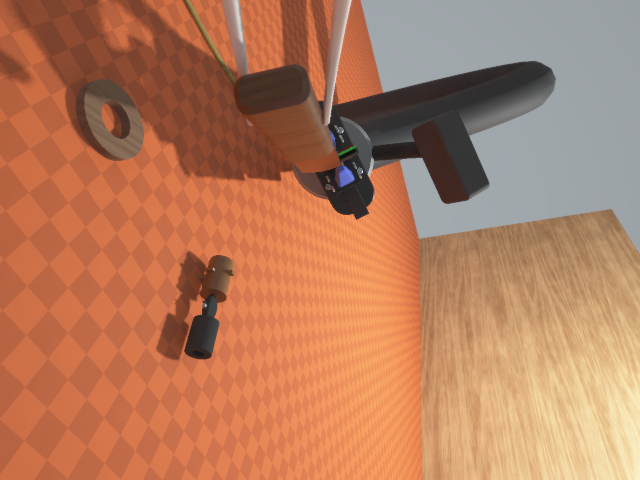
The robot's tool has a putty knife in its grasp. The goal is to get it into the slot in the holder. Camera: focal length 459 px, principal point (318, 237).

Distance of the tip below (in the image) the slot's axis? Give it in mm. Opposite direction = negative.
6.6
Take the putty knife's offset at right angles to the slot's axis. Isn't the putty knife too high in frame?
No
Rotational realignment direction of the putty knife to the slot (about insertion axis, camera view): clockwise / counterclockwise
counterclockwise
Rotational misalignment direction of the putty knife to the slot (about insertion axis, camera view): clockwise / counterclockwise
clockwise
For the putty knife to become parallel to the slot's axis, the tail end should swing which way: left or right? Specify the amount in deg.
right, 7°
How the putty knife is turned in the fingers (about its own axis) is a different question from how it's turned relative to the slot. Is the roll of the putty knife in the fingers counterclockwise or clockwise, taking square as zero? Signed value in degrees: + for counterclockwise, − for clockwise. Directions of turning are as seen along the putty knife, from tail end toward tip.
9
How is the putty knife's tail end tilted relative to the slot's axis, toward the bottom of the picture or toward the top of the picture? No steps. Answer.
up
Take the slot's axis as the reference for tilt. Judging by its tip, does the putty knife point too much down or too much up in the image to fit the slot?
down
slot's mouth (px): (338, 158)
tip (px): (323, 170)
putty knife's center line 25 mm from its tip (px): (317, 161)
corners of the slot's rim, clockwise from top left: (320, 165), (354, 148), (356, 151), (322, 169)
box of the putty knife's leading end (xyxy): [316, 168, 329, 172]
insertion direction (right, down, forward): [0.01, -0.17, 0.98]
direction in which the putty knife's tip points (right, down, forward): [0.13, 0.04, 0.99]
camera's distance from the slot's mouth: 28.7 cm
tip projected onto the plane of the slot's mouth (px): (323, 169)
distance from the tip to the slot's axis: 11.5 mm
